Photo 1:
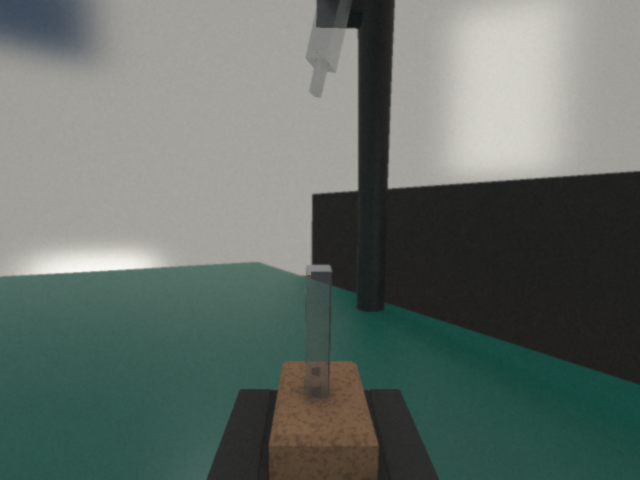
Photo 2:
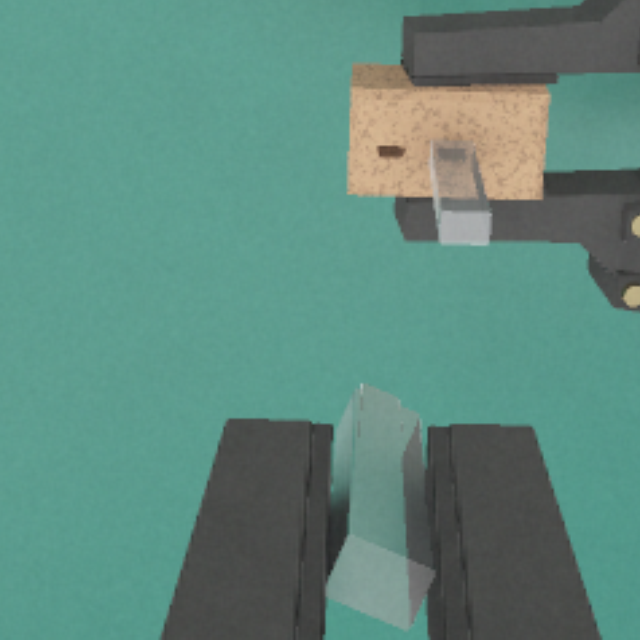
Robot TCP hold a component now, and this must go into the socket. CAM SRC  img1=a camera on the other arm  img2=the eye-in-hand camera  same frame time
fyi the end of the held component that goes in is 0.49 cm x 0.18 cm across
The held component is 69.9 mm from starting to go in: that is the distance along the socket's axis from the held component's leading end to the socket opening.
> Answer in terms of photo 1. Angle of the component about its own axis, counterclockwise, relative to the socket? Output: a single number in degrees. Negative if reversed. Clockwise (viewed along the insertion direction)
-22

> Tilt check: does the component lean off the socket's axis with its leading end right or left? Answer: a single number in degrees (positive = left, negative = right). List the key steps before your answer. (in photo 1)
Leading end at (314, 94)
20 mm back along its center line: (333, 10)
If it were straight, that would be at (315, 7)
The difference has a component of 17.6 px right
At about 4.17 px/mm, that's 17.6 / 4.17 = 4.2 mm
Its rear end leans asin(4.2 / 20) = 12° that way, so its leading end points left
So: 12

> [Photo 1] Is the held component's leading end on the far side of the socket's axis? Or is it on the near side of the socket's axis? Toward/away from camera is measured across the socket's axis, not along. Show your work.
Photo 1: leading end at (314, 94), socket at (315, 371)
Photo 2: leading end at (378, 396), socket at (391, 152)
Let g be the gap along the axis, d the offset away from photo 1's camera, and s the offset to the right in photo 1
s ≈ -1.3 mm
In photo 1 it looks 64.4 mm out along the axis: 0.91 g + 0.42 d = 64.4
In photo 2 it looks -2.9 mm across the axis (right is positive): -0.99 d + 0.1 s = -2.9
Solving: g = 69.5 mm, d = 2.8 mm
So: far side

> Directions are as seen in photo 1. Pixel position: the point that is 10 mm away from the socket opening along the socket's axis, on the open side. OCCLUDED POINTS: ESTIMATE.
(316, 334)

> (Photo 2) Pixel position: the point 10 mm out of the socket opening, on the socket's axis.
(392, 175)

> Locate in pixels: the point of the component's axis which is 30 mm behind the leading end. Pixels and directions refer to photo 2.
(378, 540)

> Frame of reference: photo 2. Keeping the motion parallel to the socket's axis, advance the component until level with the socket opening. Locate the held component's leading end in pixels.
(375, 158)

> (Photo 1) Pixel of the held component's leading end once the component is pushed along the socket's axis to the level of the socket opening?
(311, 366)

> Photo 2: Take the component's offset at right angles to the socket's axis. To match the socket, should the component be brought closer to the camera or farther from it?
Closer
